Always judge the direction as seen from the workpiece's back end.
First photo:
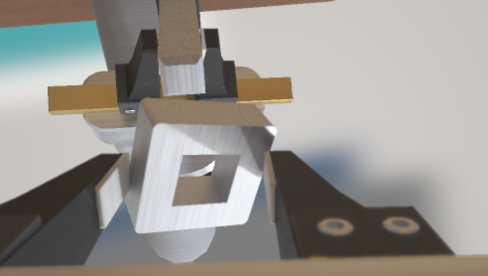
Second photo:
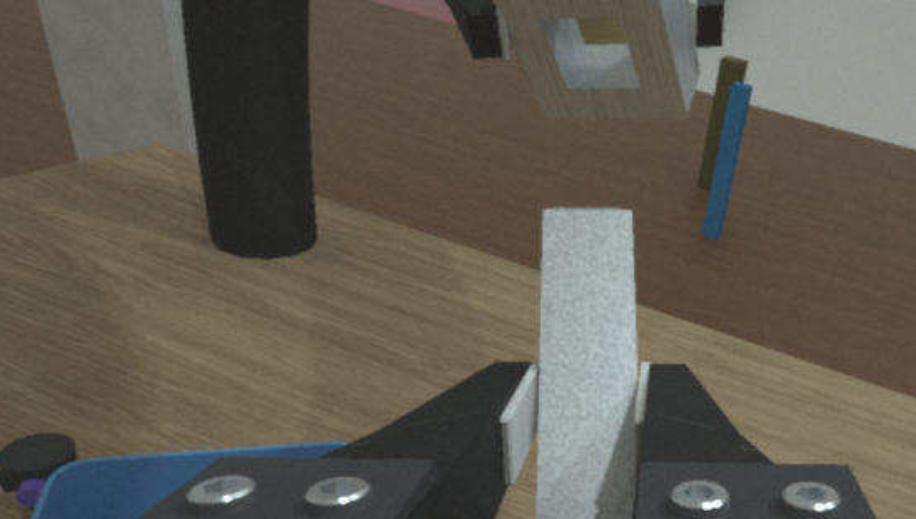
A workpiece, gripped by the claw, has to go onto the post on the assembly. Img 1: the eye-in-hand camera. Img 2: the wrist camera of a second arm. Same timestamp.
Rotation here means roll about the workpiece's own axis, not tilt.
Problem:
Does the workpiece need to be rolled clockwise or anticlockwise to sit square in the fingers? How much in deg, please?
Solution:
Anticlockwise, 17°
